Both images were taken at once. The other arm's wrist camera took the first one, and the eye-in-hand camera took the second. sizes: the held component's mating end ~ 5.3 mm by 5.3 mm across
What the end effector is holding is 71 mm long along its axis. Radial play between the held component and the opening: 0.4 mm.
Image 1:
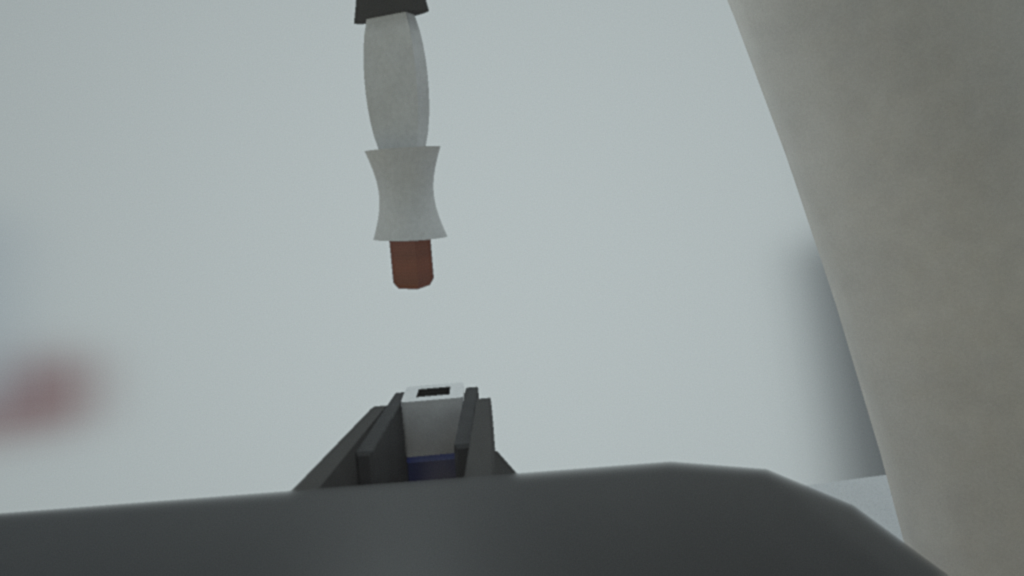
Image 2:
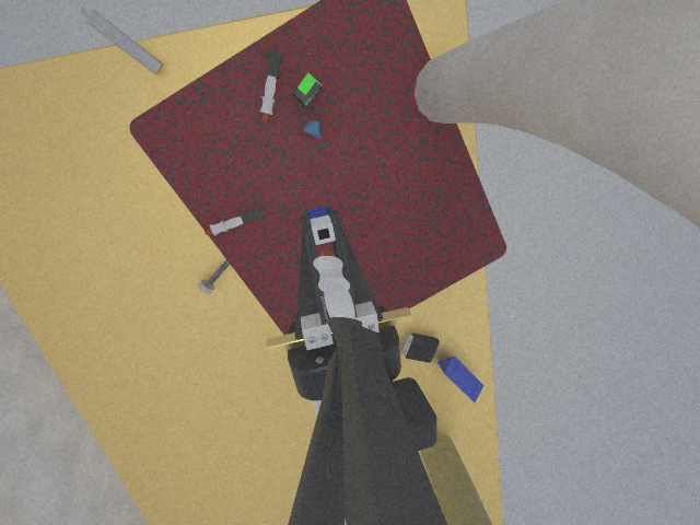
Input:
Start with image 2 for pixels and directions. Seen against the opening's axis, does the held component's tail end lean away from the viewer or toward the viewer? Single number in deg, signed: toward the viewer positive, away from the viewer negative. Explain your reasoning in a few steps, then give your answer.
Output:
Tip at (325, 253)
50 mm back along its center line: (346, 328)
If it were straight, that would be at (344, 321)
The difference has a component of 8.1 px away from the viewer
At about 1.98 px/mm, that's 8.1 / 1.98 = 4.1 mm
Its tail end leans asin(4.1 / 50) = 5° that way, so its tip points toward the viewer
Final answer: -5

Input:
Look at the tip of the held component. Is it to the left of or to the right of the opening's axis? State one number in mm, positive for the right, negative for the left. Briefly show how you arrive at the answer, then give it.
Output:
Tip at (325, 253), opening at (323, 234)
Gap along the axis ≈ 19.6 mm
Pushed straight in, it lands at (320, 234)
Its miss has a component of 3.7 px to the left
Scale that way ≈ 1.89 px/mm
Offset = 3.7 / 1.89 = 2.0 mm
Final answer: -2.0
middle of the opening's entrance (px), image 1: (433, 391)
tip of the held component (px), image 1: (414, 287)
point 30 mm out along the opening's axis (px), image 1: (420, 228)
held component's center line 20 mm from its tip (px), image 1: (404, 175)
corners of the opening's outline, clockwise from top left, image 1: (418, 388), (450, 386), (449, 394), (415, 397)
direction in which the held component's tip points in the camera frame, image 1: [0.06, 0.98, 0.18]
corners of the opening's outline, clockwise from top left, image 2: (317, 230), (328, 227), (330, 237), (319, 240)
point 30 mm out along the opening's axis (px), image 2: (332, 263)
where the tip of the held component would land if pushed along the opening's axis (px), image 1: (423, 392)
